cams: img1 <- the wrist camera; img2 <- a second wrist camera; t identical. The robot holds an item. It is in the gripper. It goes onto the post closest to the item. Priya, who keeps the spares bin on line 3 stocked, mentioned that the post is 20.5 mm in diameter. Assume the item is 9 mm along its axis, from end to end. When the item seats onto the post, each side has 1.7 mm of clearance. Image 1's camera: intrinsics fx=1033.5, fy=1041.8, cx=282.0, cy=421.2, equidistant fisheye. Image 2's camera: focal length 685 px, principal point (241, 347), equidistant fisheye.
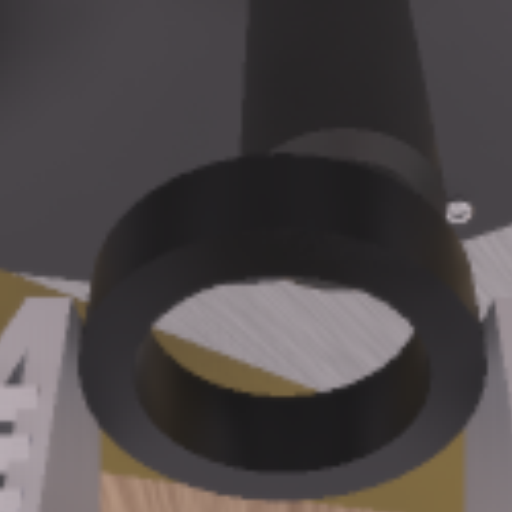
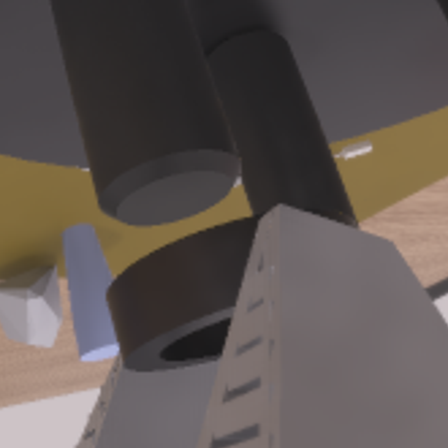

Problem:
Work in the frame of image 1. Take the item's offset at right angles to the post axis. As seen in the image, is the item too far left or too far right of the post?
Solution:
Too far left
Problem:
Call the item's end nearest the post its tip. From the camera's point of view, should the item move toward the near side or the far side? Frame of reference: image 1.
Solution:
Toward the far side.
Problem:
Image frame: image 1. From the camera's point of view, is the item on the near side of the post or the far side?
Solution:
The near side.
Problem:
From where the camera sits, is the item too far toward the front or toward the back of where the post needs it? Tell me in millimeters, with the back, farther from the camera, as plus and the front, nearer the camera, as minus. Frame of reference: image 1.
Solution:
-2 mm
